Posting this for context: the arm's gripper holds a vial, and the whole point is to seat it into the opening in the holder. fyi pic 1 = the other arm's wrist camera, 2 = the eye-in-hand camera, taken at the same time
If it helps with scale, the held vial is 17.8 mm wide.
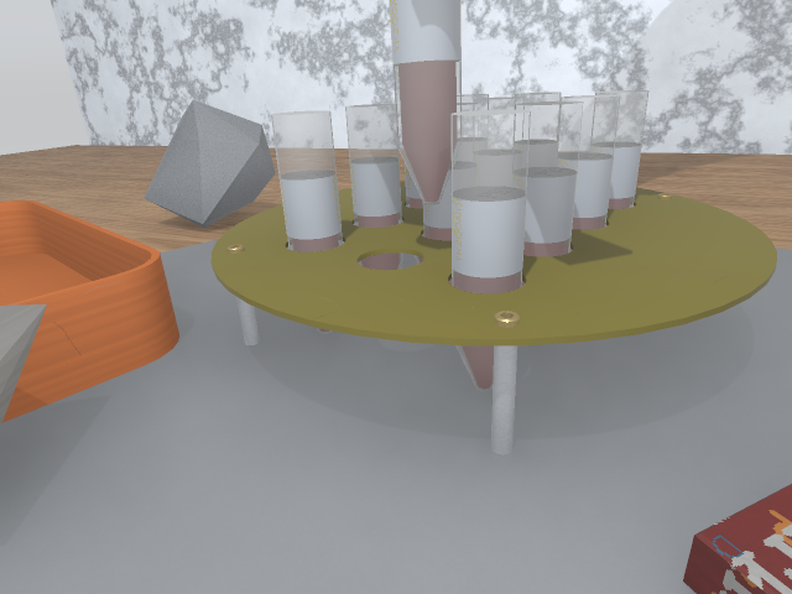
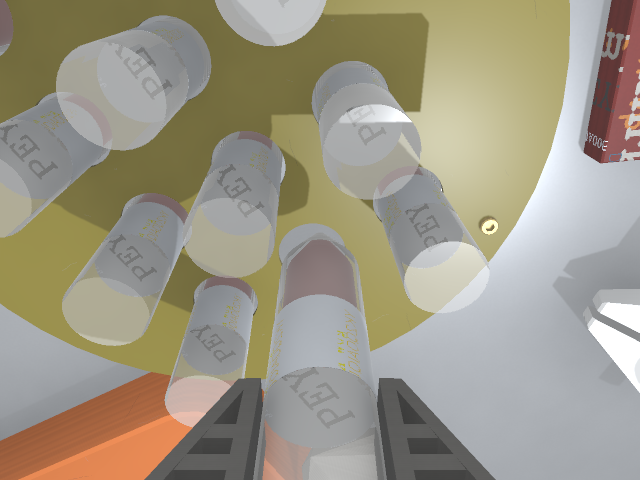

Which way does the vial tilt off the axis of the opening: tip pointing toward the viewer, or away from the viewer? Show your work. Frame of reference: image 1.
If it were straight, the vial would be seen about 77° from end-on
It's seen about 79° from end-on
Its rear end leans 79 - 77 = 2° away from the viewer, so its tip points toward the viewer
Final answer: Toward
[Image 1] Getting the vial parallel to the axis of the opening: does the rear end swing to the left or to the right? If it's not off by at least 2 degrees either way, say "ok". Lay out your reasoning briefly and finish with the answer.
Tip at x=431, y=203
30 mm back along its center line: x=427, y=90
If it were straight, that would be at x=429, y=90
The difference has a component of 1.5 px to the left
At about 3.79 px/mm, that's 1.5 / 3.79 = 0.4 mm
Its rear end leans asin(0.4 / 30) = 1° that way, so its tip points to the right
Final answer: ok
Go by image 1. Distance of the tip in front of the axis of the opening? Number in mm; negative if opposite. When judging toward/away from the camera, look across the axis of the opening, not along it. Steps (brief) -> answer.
Image 1: tip at x=431, y=203, opening at x=390, y=258
Image 2: tip at x=320, y=240, opening at x=312, y=253
Let g be the gap along the axis, d the offset away from image 1's camera, and s the offset to the right in image 1
s ≈ 12.6 mm
In image 1 it looks 15.0 mm out along the axis: 0.95 g + 0.32 d - 0.01 s = 15.0
In image 2 it looks 2.1 mm across the axis (right is positive): -0.93 d + 0.38 s = 2.1
Solving: g = 14.9 mm, d = 2.9 mm
Final answer: -2.9
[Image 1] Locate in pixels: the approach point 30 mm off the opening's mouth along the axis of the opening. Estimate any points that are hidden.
x=384, y=153
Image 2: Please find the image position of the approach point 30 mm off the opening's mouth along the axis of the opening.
x=315, y=316
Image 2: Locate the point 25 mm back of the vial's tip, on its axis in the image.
x=320, y=297
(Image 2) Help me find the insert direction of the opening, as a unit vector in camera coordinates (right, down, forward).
[-0.04, -0.48, 0.88]
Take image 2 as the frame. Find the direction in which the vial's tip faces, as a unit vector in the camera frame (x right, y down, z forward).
[0.00, -0.48, 0.88]
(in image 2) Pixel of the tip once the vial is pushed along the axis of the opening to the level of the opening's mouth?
x=318, y=214
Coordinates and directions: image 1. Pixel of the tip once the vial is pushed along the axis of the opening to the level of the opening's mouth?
x=432, y=253
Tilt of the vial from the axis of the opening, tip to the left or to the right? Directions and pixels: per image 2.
Right
